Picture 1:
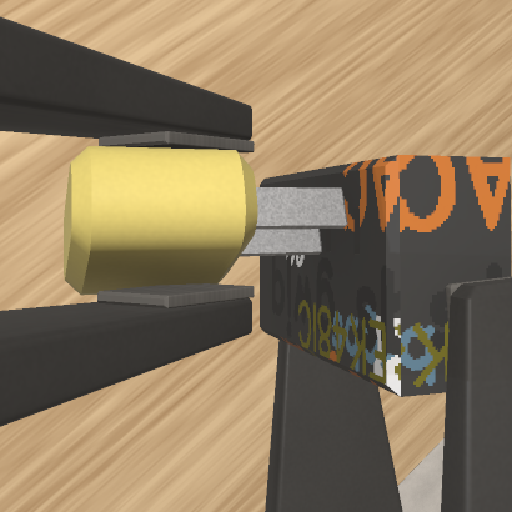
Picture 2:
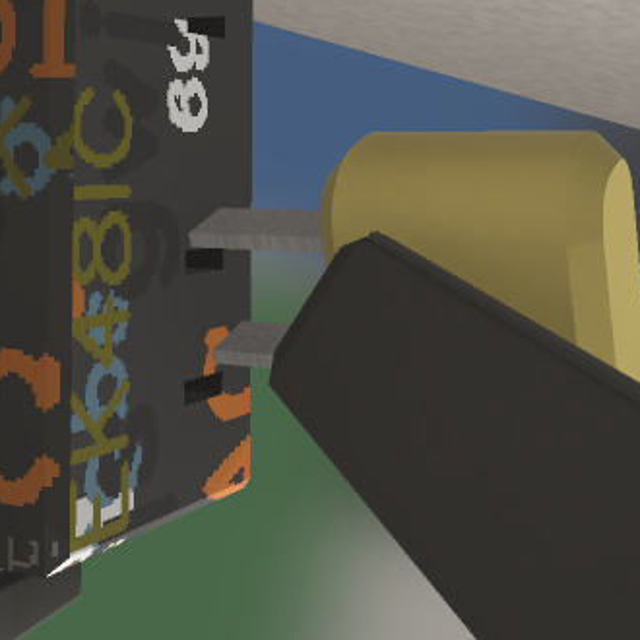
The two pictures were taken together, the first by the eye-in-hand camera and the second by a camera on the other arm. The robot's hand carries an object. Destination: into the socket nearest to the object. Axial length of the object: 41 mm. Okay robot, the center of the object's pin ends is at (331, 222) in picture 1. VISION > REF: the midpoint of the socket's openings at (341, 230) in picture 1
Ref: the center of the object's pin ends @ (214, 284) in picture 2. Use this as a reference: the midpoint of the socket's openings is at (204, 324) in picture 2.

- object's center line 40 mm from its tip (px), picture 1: (75, 224)
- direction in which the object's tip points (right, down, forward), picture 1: [0.92, 0.01, 0.38]
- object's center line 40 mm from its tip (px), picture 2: (614, 309)
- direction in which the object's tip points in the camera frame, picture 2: [-0.88, 0.01, 0.48]
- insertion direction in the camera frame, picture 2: [-0.88, 0.01, 0.48]
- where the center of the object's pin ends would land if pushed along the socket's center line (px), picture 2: (211, 284)
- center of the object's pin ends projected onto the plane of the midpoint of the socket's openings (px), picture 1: (333, 222)
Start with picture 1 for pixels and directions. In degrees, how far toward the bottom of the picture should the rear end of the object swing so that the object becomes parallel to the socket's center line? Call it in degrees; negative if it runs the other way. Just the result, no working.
0
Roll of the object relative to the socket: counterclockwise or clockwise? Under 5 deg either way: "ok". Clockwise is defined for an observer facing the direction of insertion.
counterclockwise
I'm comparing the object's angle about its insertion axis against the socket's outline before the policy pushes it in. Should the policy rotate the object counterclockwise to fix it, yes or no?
No.
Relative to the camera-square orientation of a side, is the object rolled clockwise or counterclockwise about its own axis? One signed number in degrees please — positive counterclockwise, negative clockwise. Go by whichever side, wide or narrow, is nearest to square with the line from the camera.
21
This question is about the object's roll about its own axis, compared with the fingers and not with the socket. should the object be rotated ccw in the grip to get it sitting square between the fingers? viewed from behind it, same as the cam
no
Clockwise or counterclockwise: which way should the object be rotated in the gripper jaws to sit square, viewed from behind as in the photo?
Clockwise
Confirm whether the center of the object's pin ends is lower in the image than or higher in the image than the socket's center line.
higher
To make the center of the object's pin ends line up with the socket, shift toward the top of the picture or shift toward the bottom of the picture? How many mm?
down, 1.4 mm
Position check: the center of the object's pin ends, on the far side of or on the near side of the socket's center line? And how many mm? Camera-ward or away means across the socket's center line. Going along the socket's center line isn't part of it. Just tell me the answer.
far side, 3.8 mm
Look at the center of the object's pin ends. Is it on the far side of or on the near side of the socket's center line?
far side
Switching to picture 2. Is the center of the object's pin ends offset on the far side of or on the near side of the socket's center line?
far side
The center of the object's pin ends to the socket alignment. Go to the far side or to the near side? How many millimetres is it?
near side, 0.8 mm
